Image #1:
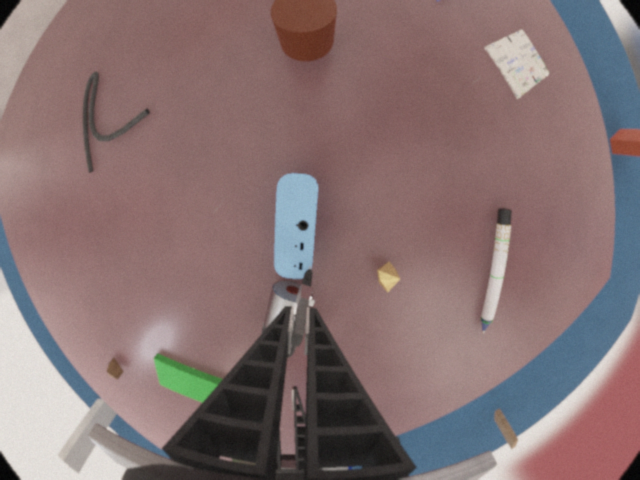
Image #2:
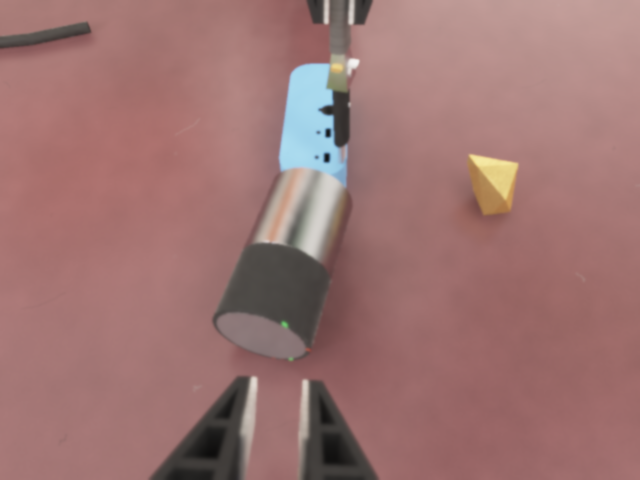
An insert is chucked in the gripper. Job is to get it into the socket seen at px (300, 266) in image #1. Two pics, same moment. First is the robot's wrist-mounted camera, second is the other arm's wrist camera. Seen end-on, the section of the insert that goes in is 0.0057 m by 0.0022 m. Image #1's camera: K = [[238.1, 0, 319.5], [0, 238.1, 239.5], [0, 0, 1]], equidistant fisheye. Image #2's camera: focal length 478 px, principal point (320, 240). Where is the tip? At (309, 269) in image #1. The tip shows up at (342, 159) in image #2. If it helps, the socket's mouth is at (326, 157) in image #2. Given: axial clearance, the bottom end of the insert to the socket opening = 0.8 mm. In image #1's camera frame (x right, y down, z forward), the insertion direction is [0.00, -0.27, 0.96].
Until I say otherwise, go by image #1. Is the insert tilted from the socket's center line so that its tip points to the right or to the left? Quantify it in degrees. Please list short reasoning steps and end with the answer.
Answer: Tip at (309, 269)
50 mm back along its center line: (302, 304)
If it were straight, that would be at (305, 305)
The difference has a component of 2.3 px to the left
At about 1.84 px/mm, that's 2.3 / 1.84 = 1.2 mm
Its back end leans asin(1.2 / 50) = 1° that way, so its tip points to the right
So: Right, 1°
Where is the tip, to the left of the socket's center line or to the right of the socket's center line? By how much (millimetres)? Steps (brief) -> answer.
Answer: Tip at (309, 269), socket at (300, 266)
Gap along the axis ≈ 0.8 mm
Pushed straight in, it lands at (309, 269)
Its miss has a component of 8.7 px to the right
Scale that way ≈ 1.35 px/mm
Offset = 8.7 / 1.35 = 6.4 mm
So: Right, 6.4 mm
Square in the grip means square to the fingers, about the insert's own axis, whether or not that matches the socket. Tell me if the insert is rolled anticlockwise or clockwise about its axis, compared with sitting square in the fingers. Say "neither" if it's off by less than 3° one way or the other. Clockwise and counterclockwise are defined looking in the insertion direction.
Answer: Clockwise
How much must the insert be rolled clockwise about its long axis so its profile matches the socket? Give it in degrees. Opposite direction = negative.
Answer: -15
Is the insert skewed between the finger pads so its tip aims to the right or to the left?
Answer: Right
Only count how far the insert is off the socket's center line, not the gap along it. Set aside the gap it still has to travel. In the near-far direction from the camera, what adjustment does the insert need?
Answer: Move it nearer the camera.
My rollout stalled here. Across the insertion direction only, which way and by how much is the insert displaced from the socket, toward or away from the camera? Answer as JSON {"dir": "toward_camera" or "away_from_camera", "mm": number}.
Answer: {"dir": "away_from_camera", "mm": 1.1}
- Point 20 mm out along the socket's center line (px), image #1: (298, 277)
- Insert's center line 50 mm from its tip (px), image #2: (340, 48)
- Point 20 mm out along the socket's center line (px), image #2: (326, 119)
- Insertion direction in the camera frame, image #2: [0.02, 0.59, 0.80]
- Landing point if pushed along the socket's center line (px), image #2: (342, 160)
